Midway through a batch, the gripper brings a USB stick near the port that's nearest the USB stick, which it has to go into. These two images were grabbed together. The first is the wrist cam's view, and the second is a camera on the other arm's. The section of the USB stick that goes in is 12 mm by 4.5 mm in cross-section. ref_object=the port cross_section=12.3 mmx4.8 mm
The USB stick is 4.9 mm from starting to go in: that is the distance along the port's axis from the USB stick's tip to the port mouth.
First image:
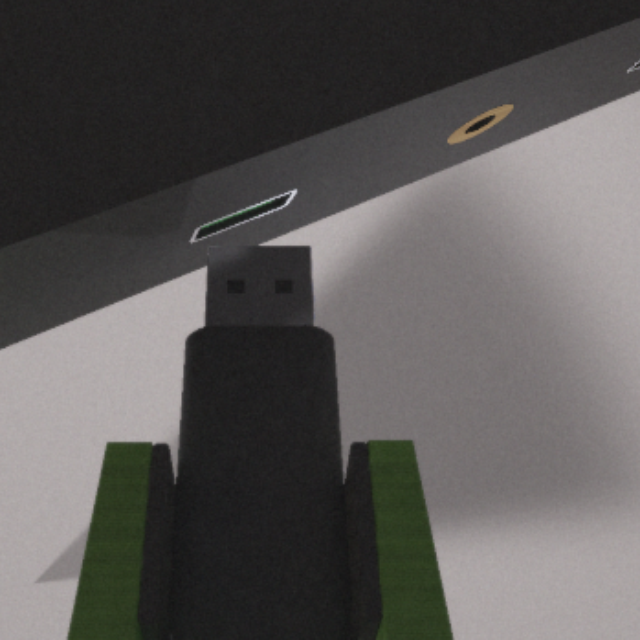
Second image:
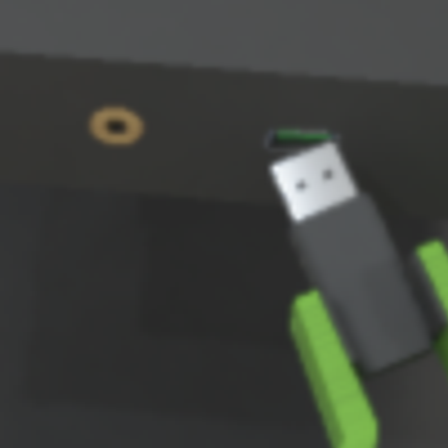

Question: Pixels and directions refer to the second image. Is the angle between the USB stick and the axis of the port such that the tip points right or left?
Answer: Left
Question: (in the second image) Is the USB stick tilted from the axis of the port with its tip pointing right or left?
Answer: Left
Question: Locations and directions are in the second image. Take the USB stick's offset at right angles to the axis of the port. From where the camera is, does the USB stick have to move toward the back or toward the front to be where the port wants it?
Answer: back
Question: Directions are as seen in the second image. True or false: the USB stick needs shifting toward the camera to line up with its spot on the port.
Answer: False
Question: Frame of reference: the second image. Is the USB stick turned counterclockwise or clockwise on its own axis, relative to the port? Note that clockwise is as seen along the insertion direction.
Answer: Counterclockwise
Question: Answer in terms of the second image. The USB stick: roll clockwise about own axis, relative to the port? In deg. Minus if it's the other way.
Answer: -8.5
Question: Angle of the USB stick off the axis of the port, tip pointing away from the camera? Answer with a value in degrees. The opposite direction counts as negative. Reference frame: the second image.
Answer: -21.4
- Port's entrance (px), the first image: [243, 215]
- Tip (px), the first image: [259, 255]
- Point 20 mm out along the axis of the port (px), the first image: [319, 375]
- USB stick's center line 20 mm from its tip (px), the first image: [260, 419]
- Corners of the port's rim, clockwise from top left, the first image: [200, 227], [293, 191], [284, 205], [193, 240]
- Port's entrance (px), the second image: [302, 141]
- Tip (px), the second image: [301, 157]
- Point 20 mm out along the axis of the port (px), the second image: [297, 225]
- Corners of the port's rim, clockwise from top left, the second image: [271, 130], [337, 136], [333, 152], [268, 147]
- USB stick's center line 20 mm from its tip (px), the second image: [345, 251]
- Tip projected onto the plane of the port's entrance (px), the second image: [302, 137]
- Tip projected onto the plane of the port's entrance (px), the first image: [242, 218]
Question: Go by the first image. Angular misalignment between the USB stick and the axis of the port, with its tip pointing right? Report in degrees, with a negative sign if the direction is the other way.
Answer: +20.6
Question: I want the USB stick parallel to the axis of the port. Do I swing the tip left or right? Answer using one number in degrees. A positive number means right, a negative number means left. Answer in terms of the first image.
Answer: -20.6
